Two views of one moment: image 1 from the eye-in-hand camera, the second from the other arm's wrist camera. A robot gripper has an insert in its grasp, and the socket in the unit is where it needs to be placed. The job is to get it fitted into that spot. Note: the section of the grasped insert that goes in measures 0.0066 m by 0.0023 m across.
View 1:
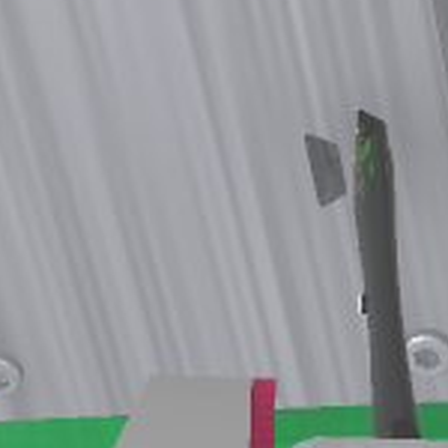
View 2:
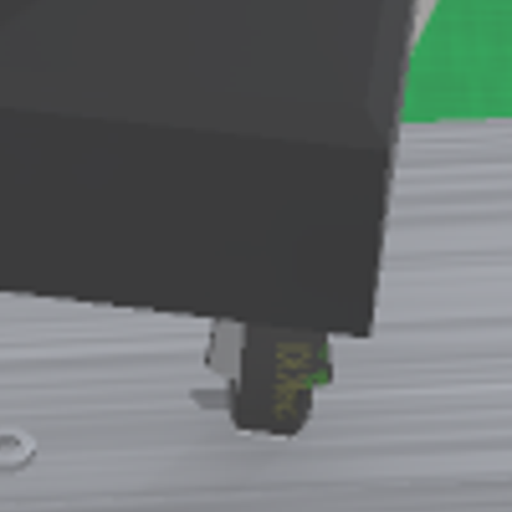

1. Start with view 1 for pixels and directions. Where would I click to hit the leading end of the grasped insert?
(369, 142)
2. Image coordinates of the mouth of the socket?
(327, 169)
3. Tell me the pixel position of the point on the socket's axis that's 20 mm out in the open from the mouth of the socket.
(287, 332)
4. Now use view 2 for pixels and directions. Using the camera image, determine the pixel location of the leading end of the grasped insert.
(266, 427)
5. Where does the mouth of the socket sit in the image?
(232, 398)
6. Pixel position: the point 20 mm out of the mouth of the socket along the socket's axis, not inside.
(228, 196)
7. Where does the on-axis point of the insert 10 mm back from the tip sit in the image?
(269, 344)
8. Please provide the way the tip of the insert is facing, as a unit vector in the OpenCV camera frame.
[0.02, 0.68, 0.73]
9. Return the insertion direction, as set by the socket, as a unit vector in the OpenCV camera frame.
[0.04, 0.79, 0.61]
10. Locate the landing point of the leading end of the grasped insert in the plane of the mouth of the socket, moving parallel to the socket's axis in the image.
(266, 430)
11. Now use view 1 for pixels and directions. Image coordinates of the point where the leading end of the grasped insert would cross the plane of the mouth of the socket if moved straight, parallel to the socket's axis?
(370, 139)
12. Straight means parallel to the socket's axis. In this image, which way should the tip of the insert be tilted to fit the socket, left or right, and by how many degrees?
Right, 8 degrees
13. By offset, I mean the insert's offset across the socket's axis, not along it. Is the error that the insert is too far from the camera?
No
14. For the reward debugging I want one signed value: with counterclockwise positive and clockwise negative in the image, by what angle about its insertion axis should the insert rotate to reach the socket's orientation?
13°
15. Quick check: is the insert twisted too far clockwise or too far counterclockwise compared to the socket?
clockwise
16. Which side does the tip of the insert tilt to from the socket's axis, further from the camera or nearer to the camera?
further
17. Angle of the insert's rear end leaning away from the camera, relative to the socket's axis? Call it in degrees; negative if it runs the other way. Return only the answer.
-4
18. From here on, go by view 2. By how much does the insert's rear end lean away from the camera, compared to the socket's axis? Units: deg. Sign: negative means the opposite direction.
-9
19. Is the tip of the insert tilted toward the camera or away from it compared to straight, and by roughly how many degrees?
Away from the camera, 9°
